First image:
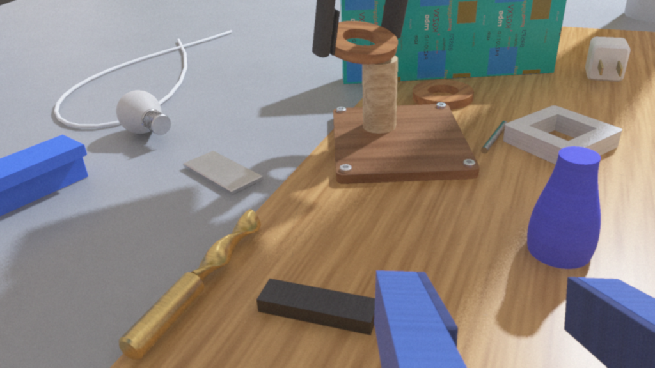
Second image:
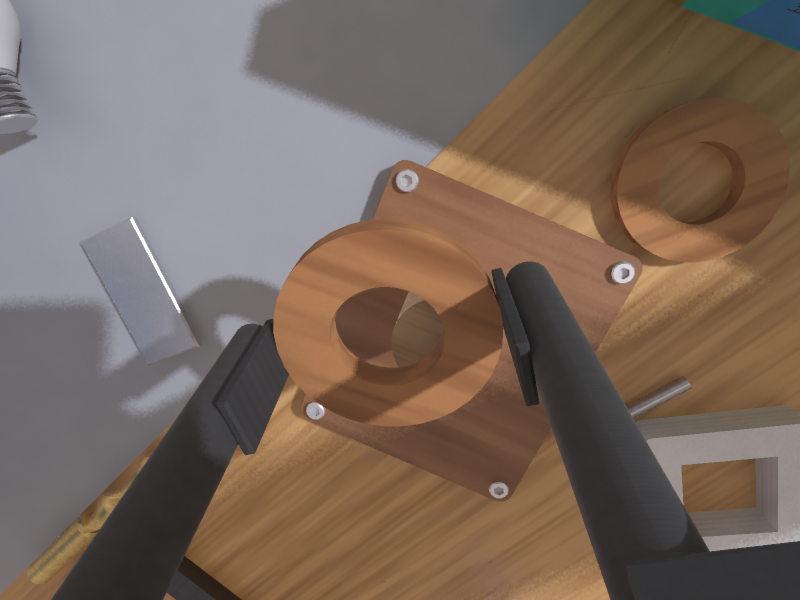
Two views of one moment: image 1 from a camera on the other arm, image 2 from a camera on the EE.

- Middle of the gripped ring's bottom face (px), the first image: (359, 46)
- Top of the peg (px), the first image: (379, 58)
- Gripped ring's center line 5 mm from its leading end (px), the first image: (360, 38)
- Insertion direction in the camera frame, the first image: [0.04, 0.86, 0.51]
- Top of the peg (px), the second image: (439, 344)
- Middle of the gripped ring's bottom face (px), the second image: (389, 322)
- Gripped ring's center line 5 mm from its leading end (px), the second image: (387, 335)
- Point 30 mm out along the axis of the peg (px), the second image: (432, 412)
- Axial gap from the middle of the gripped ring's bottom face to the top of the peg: 7 mm
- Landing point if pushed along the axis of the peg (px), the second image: (393, 312)
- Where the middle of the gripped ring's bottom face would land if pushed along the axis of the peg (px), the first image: (359, 58)
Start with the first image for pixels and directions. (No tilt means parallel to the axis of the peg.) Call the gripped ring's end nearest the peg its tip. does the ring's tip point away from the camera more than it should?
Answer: yes
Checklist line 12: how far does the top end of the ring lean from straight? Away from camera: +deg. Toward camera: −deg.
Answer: -9.2°
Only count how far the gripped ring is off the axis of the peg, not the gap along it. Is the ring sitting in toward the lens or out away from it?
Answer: out
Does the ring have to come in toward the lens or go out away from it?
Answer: in
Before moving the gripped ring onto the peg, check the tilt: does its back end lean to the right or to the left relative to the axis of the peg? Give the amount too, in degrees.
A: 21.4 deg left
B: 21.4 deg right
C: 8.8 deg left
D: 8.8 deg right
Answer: D
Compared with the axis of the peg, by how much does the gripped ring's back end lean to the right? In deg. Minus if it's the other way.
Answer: 8.8
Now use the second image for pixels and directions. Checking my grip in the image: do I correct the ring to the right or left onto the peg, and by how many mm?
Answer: Right, 11 mm
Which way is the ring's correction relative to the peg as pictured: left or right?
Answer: Right
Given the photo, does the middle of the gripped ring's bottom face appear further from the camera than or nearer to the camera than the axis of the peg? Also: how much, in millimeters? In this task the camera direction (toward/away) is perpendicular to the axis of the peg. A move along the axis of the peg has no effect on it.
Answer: 5 mm nearer
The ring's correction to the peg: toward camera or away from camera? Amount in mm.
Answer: Away from camera, 5 mm.
